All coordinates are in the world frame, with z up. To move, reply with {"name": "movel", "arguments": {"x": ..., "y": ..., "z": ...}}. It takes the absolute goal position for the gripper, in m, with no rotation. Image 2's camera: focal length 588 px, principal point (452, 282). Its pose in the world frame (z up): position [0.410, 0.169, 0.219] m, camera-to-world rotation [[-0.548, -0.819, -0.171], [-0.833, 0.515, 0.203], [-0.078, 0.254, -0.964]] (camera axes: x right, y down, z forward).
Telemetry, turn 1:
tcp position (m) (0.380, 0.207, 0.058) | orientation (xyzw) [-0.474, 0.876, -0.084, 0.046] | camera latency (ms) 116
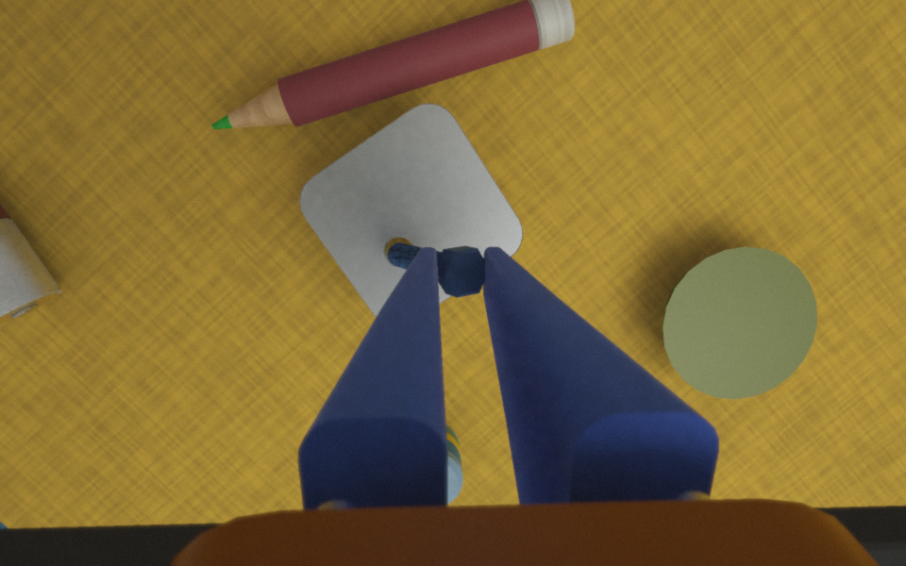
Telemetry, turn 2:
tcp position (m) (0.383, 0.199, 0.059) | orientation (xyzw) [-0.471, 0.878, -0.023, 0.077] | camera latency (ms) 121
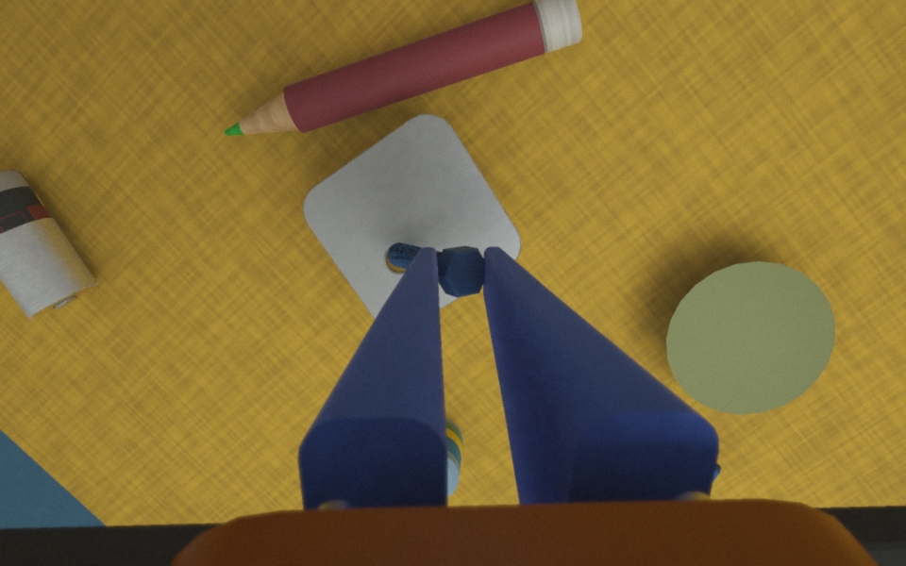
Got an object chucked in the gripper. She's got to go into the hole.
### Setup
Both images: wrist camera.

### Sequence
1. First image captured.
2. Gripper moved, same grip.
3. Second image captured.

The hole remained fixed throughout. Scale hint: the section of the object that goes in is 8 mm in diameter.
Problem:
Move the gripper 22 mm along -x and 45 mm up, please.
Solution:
{"name": "movel", "arguments": {"x": 0.361, "y": 0.199, "z": 0.104}}
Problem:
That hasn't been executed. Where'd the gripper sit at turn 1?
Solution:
(0.380, 0.207, 0.058)
